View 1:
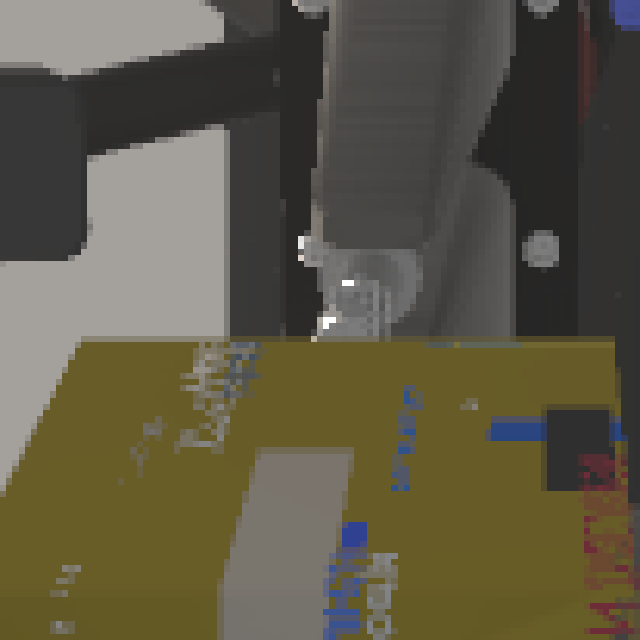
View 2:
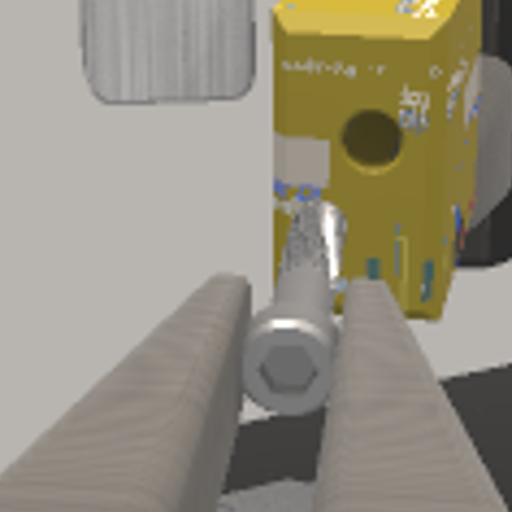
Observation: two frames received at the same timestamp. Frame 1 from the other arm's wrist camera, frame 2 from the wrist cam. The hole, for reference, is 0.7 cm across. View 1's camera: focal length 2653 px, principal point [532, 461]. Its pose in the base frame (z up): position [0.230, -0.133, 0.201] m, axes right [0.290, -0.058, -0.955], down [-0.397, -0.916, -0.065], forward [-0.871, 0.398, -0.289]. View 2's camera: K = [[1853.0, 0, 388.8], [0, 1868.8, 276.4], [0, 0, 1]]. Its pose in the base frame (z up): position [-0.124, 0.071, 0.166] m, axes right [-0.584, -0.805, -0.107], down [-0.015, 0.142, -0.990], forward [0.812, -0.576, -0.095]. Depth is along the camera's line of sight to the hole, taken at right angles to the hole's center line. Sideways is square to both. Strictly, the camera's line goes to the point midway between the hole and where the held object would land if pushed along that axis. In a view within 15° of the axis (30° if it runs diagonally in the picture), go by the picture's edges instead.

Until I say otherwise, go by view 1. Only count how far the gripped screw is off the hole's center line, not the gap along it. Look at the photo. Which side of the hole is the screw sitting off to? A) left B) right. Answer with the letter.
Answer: B

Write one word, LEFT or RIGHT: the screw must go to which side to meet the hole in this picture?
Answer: LEFT

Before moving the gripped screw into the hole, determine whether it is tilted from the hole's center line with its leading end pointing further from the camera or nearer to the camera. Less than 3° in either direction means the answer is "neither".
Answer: Nearer

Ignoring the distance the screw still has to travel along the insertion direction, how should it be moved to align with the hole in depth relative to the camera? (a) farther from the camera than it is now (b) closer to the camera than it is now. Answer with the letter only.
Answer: a

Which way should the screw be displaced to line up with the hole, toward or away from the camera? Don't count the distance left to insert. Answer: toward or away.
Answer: away

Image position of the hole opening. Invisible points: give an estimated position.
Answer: [296, 489]

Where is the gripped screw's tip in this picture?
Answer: [343, 356]

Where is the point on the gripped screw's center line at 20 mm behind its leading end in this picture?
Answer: [360, 307]

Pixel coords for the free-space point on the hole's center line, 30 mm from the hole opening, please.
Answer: [326, 360]

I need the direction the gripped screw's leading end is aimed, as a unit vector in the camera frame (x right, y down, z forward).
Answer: [-0.01, 0.26, -0.97]

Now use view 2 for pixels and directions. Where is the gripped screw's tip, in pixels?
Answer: [319, 225]

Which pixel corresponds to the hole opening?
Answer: [372, 141]

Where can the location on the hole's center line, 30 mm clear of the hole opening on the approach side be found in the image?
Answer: [330, 225]

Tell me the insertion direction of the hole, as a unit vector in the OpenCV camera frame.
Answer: [0.14, -0.35, 0.93]

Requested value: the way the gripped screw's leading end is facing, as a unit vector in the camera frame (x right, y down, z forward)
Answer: [0.04, -0.36, 0.93]

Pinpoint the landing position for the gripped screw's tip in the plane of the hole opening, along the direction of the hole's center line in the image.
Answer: [355, 155]

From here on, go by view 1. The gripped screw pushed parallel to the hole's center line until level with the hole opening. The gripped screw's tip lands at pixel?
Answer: [321, 464]
